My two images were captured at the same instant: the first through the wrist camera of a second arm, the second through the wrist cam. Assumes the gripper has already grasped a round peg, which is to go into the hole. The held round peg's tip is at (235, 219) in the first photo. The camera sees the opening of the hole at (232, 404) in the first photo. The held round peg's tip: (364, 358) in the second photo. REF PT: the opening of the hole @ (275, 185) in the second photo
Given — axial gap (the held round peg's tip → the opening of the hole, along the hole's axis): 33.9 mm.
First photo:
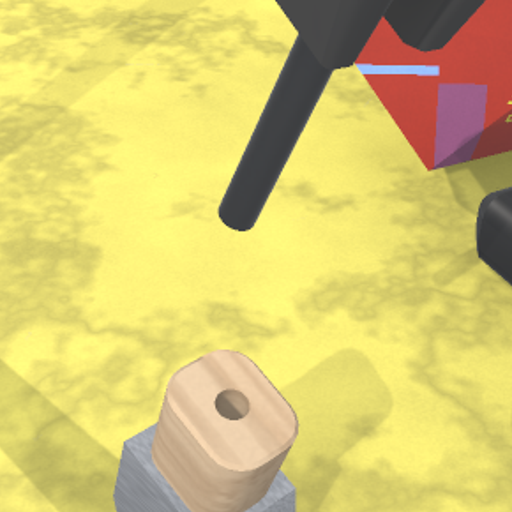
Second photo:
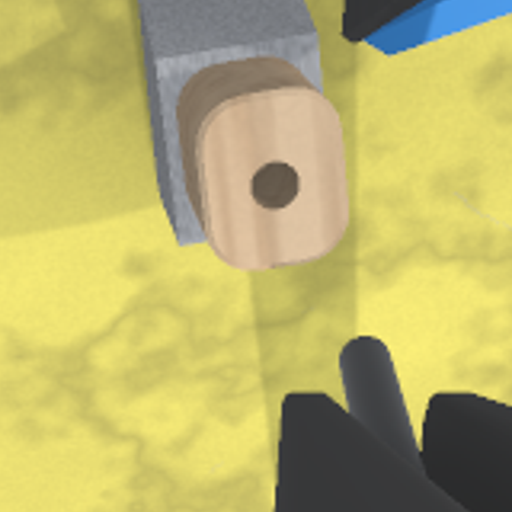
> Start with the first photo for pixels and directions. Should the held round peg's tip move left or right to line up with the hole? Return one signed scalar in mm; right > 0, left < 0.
7.3

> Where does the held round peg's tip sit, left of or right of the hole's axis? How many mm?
left, 7.3 mm

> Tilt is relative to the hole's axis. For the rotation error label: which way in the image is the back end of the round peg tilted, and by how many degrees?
Right, 6.8°

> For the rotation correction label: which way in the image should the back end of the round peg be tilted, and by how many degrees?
Left, 6.8°

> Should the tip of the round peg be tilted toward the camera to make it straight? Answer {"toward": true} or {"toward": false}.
{"toward": false}

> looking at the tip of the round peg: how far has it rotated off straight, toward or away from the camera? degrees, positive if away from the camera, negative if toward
-4.0°

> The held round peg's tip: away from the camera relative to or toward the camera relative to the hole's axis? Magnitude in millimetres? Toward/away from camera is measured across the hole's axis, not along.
away, 3.2 mm

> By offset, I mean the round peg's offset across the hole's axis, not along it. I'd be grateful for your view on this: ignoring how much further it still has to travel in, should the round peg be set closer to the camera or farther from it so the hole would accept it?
closer
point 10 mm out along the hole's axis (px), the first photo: (246, 369)
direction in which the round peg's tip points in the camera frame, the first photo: [-0.41, 0.49, 0.77]
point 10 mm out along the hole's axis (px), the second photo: (290, 209)
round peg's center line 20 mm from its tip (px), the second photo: (383, 435)
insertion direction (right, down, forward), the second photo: [0.00, -0.38, 0.92]
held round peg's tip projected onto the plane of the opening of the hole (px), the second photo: (298, 253)
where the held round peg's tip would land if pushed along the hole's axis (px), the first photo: (190, 370)

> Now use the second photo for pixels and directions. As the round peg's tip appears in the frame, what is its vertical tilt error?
Tip tilted down
